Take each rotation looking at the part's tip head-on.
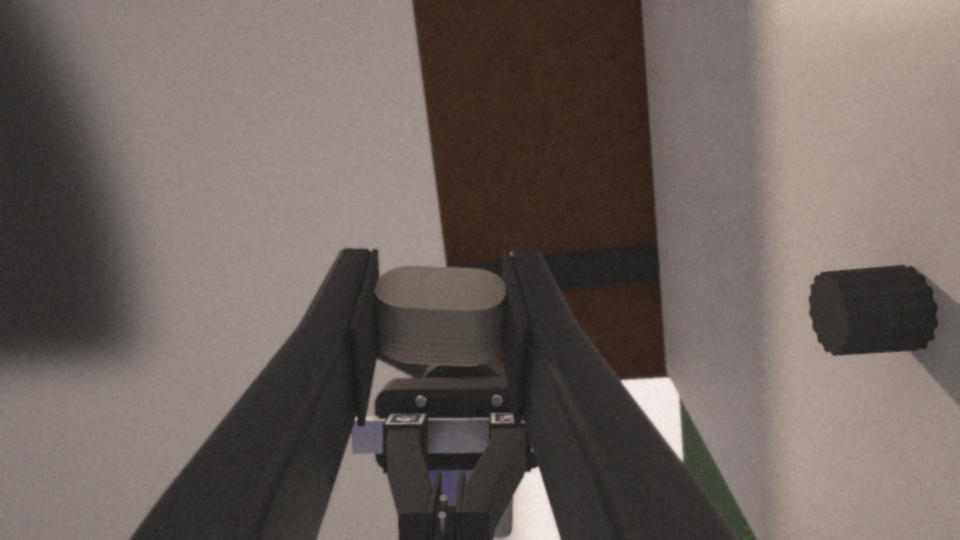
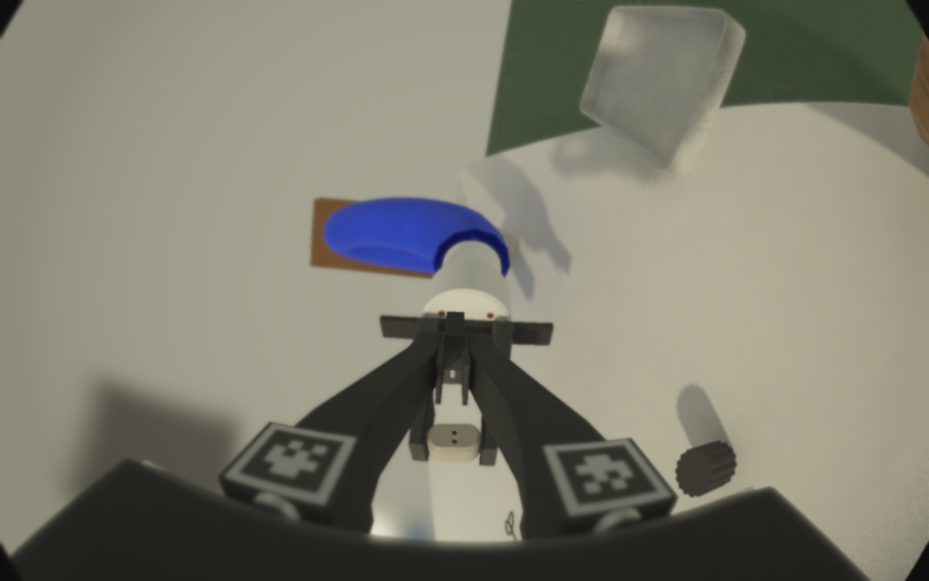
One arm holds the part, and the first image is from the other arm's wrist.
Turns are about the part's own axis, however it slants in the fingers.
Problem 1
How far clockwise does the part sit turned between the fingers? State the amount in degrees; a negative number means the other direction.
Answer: 0.0
